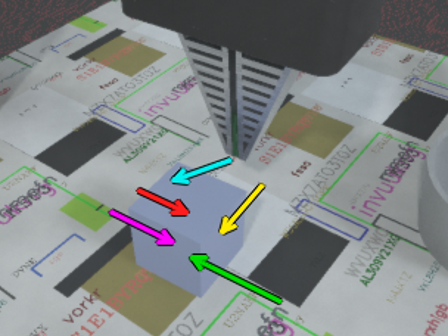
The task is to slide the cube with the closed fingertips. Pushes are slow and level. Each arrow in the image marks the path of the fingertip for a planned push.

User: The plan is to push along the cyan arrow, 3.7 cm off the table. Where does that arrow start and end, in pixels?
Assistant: From (229, 160) to (174, 180)

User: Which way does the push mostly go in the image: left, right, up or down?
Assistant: left

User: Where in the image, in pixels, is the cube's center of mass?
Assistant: (189, 229)

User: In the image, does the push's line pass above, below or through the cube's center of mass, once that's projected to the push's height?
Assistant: Above it

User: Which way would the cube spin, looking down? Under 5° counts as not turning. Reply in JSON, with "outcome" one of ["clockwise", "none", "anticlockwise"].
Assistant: {"outcome": "anticlockwise"}
